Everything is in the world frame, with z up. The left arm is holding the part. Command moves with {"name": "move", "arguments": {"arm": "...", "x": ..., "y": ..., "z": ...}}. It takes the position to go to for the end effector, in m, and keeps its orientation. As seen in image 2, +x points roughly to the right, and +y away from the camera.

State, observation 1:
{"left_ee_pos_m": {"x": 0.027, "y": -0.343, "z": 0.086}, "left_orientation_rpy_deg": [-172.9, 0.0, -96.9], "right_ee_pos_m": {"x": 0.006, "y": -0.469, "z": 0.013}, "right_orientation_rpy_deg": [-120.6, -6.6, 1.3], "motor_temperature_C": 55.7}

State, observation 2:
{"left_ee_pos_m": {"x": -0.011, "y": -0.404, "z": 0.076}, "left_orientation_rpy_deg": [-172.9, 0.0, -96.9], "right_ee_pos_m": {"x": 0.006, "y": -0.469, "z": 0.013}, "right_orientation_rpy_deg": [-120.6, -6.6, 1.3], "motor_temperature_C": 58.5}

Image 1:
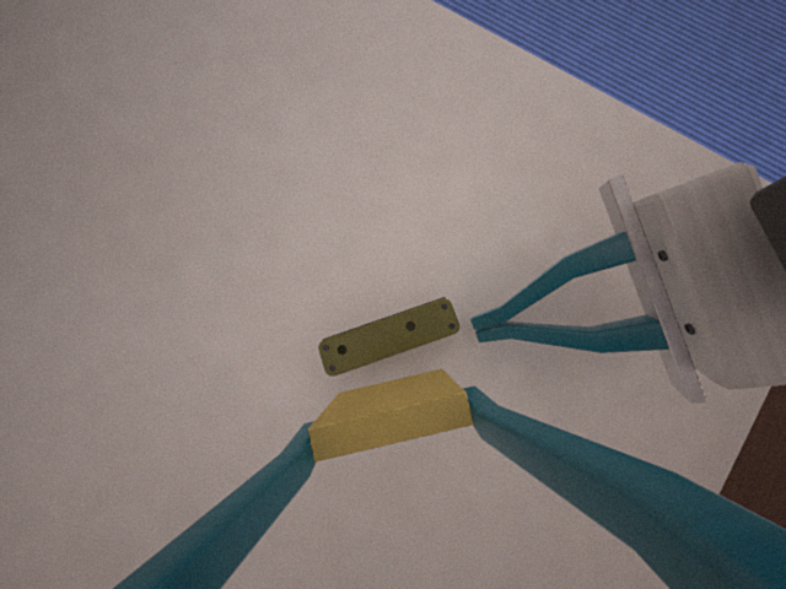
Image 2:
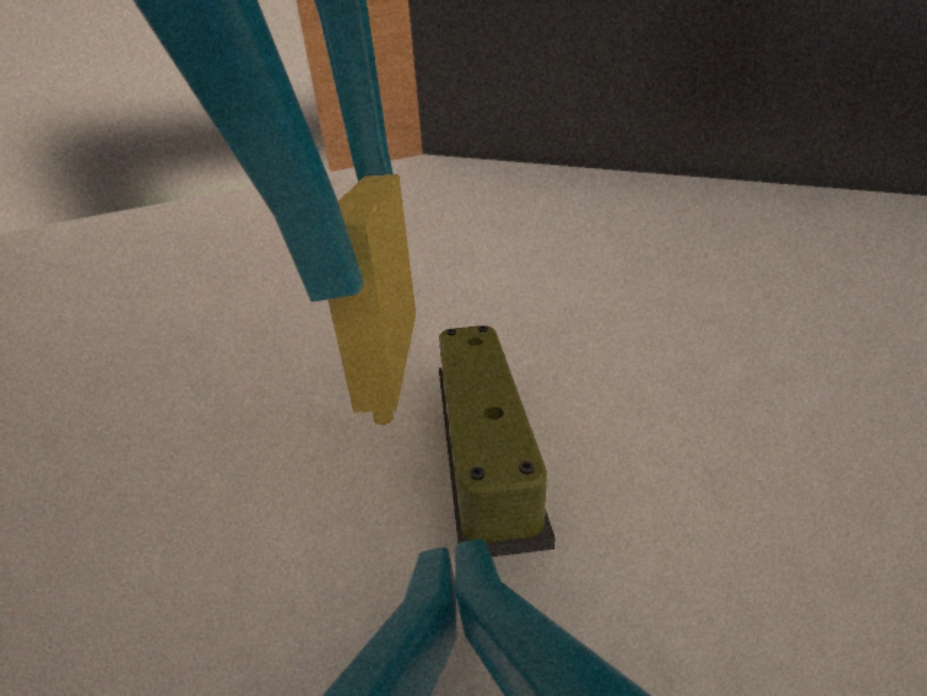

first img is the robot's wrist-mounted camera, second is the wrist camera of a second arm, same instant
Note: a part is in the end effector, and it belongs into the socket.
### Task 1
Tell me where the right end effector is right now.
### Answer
{"x": 0.006, "y": -0.469, "z": 0.013}
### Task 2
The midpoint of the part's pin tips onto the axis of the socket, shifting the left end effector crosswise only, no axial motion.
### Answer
{"name": "move", "arguments": {"arm": "left", "x": 0.021, "y": -0.404, "z": 0.076}}
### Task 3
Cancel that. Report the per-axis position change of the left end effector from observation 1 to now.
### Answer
{"x": -0.038, "y": -0.061, "z": -0.010}
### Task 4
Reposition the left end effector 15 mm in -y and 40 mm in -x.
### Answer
{"name": "move", "arguments": {"arm": "left", "x": -0.051, "y": -0.419, "z": 0.076}}
